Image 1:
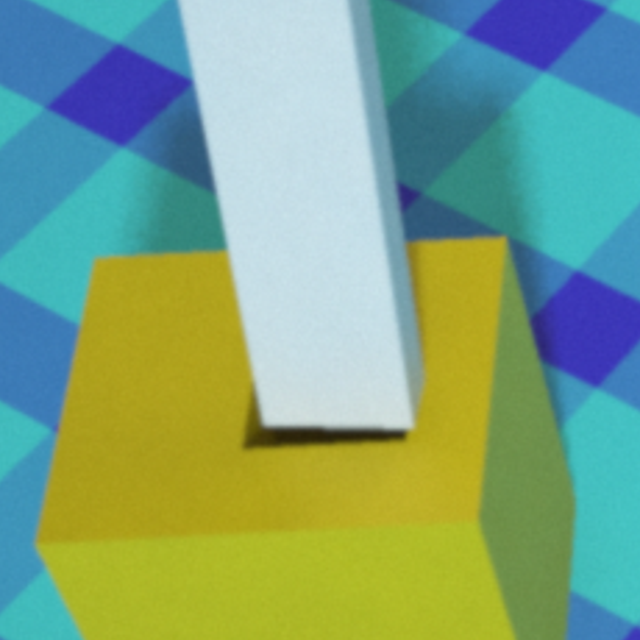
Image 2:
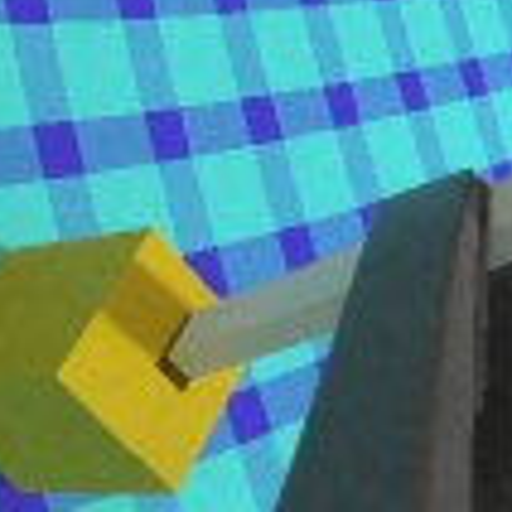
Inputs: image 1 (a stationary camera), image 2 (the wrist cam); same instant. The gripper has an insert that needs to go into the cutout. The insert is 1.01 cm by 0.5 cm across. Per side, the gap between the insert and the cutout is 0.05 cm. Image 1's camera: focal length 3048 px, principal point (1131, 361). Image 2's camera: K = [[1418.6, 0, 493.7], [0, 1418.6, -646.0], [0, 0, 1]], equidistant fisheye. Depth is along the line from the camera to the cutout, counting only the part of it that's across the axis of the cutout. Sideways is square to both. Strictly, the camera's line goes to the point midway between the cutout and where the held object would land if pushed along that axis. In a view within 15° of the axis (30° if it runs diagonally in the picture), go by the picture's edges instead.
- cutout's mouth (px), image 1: (329, 409)
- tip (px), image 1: (345, 401)
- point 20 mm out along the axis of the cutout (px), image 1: (260, 218)
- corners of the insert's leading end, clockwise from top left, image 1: (277, 375), (424, 378), (413, 428), (263, 425)
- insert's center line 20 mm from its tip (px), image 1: (305, 174)
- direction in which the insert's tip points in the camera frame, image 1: [-0.05, 0.74, 0.67]
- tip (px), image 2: (193, 344)
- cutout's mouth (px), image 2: (185, 351)
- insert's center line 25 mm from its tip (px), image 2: (320, 298)
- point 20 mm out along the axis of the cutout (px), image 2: (296, 338)
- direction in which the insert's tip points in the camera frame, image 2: [-0.75, 0.61, 0.25]
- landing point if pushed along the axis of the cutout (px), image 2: (189, 345)
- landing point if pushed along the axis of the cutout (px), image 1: (347, 409)
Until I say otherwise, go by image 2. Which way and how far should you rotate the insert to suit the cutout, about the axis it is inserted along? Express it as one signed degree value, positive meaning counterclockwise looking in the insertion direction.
+2°
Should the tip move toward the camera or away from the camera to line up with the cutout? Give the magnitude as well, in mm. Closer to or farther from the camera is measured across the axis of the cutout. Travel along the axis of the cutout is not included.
toward, 1.0 mm
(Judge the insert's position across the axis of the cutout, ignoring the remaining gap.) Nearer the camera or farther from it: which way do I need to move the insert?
Nearer the camera.
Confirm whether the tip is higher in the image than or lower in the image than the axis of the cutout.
higher
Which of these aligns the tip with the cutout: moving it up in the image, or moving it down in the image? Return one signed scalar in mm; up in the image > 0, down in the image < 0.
-0.8
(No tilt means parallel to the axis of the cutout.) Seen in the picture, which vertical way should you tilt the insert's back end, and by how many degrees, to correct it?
Down, 9°
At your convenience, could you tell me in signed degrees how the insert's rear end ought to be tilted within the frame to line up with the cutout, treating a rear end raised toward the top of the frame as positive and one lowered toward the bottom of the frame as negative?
-9°
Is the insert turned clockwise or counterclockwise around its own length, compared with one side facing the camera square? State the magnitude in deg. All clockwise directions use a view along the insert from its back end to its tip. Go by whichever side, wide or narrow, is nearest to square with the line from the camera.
counterclockwise, 31°
